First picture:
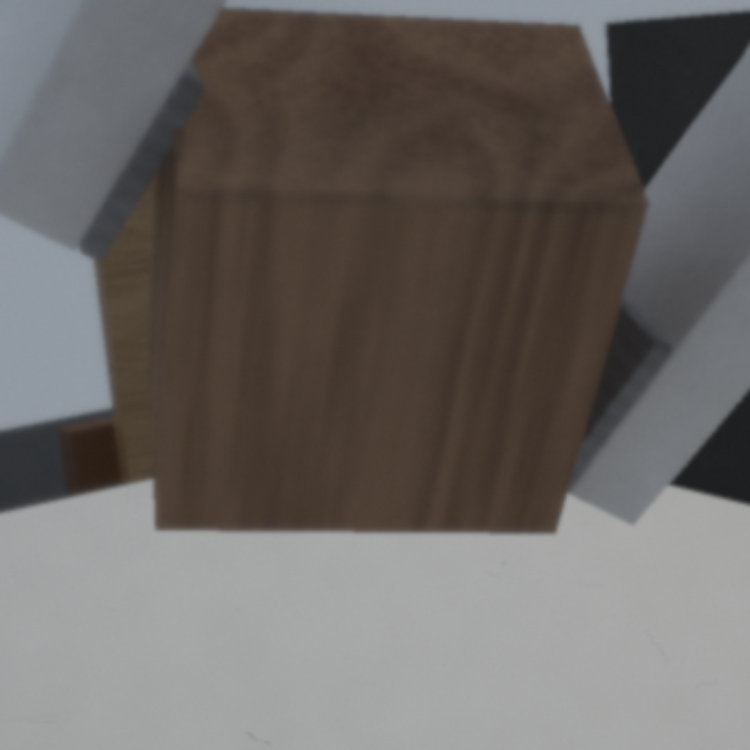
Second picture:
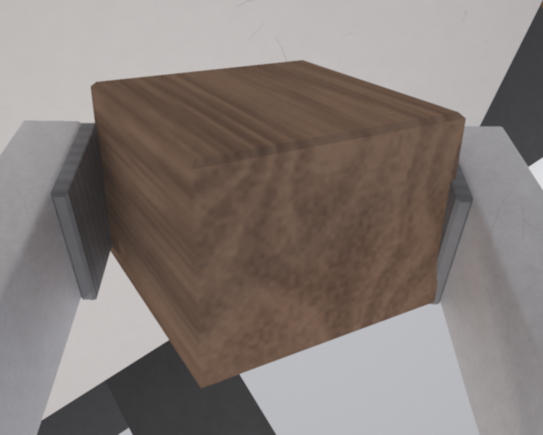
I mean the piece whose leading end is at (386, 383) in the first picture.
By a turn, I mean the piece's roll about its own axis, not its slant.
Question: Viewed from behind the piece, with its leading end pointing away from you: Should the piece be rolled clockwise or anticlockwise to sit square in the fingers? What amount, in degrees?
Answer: anticlockwise, 30°

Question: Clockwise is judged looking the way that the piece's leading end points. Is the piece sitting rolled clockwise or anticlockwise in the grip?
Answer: clockwise
